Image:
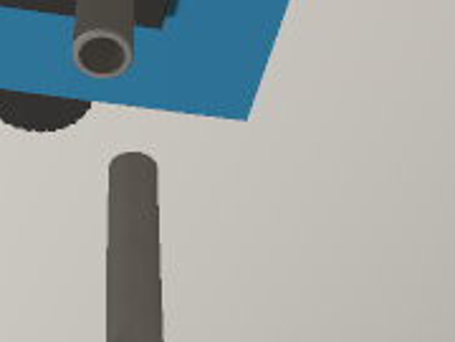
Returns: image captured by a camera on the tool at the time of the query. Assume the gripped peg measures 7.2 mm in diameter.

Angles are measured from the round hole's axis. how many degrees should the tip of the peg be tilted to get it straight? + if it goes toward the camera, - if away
-2°
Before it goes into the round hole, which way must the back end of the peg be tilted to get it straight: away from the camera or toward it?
The back end must be tilted 2° toward the camera.
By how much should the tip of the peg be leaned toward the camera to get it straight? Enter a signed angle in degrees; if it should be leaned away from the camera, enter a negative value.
-2°
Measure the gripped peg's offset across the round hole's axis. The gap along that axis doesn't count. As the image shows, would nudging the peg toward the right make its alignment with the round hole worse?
Yes
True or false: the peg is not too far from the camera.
False
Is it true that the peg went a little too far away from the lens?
Yes
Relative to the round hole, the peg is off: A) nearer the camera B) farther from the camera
B
